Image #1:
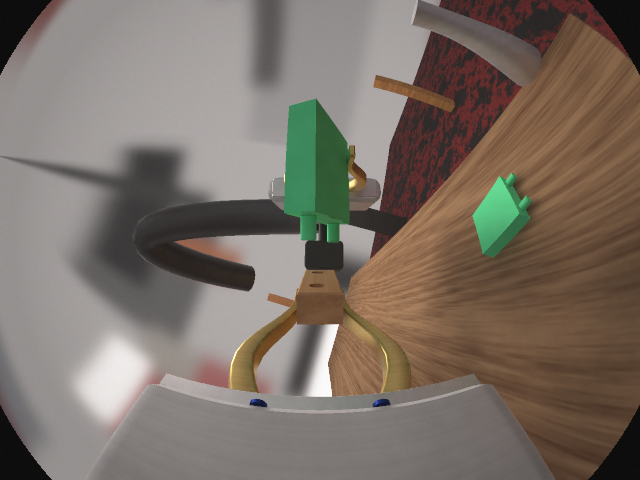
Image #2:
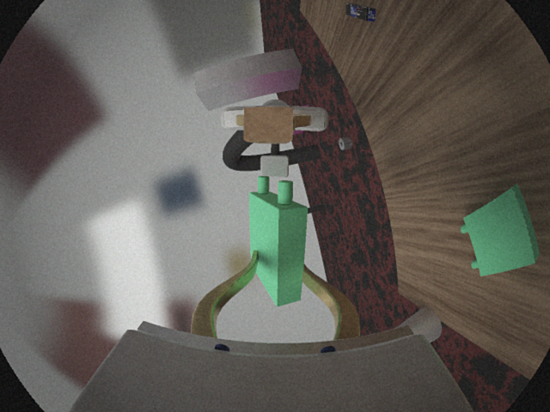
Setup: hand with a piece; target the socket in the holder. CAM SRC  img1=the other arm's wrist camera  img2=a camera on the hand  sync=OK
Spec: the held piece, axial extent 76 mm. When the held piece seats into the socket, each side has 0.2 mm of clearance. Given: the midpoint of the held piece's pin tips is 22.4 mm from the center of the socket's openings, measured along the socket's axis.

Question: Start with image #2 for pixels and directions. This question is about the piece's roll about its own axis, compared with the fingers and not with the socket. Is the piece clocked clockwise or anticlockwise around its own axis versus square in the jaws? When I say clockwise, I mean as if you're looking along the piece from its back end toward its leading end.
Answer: Clockwise
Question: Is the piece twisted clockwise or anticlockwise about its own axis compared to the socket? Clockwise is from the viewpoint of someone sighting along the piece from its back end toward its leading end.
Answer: Clockwise
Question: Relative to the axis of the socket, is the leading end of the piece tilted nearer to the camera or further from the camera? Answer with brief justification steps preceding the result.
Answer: If it were straight, the piece would be seen about 99° from end-on
It's seen about 95° from end-on
Its back end leans 99 - 95 = 4° nearer to the camera, so its leading end points further from the camera
So: Further
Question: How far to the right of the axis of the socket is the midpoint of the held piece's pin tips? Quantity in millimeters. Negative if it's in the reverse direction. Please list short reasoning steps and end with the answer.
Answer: Leading end at [273, 178], socket at [268, 142]
Gap along the axis ≈ 22.4 mm
Pushed straight in, it lands at [273, 142]
Its miss has a component of 5.2 px to the right
Scale that way ≈ 1.64 px/mm
Offset = 5.2 / 1.64 = 3.2 mm
So: 3.2
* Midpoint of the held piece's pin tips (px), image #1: [322, 241]
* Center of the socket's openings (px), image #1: [317, 278]
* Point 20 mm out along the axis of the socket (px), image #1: [317, 245]
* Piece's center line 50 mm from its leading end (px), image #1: [322, 160]
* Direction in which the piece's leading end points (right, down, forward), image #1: [0.00, 1.00, -0.04]
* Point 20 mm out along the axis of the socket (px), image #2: [267, 175]
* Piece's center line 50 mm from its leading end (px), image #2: [272, 250]
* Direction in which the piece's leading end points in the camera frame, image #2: [0.01, -0.97, -0.22]
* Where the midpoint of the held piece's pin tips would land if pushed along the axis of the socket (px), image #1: [322, 279]
